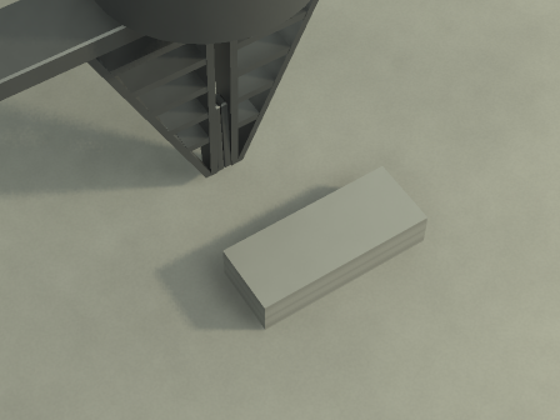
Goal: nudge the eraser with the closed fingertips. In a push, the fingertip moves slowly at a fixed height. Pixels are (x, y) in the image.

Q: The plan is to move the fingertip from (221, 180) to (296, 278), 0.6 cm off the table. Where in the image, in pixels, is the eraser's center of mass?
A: (325, 245)

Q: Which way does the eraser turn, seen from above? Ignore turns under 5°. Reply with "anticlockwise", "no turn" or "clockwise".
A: anticlockwise
